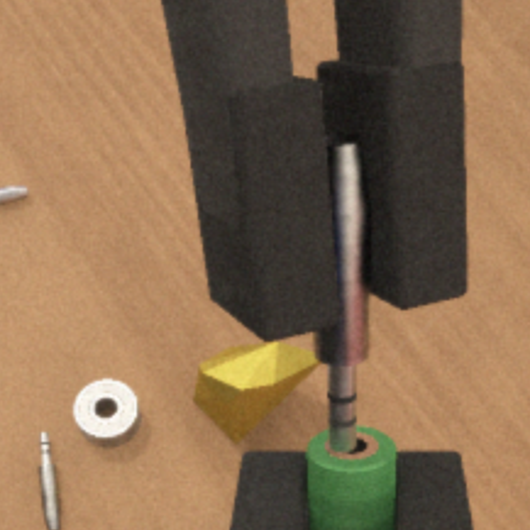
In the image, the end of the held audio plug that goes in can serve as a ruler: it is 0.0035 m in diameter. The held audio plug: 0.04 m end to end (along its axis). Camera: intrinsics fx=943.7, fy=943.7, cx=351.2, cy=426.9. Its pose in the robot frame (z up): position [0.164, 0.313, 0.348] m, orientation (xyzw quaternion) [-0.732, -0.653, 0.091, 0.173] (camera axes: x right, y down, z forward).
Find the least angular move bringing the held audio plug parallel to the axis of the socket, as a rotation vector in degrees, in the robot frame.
[-1, -5, -1]

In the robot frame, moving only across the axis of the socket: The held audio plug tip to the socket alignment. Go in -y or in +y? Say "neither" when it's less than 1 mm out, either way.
+y

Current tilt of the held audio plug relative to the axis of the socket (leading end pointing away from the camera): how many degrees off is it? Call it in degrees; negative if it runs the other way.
4.8

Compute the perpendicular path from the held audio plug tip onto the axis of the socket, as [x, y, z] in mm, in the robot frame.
[-0.6, 1.3, -0.5]

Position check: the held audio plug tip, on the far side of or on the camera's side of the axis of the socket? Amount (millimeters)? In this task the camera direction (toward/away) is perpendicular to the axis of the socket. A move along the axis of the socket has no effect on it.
1 mm to the camera's side

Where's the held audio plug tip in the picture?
(342, 447)

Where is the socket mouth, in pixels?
(351, 445)

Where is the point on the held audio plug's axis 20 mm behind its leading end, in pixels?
(341, 307)

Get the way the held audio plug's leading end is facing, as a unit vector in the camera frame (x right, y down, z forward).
[0.00, 0.83, 0.56]

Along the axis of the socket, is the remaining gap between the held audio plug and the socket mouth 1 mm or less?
yes

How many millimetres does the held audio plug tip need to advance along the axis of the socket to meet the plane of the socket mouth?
0 mm

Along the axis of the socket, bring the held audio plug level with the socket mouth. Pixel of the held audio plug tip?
(342, 449)
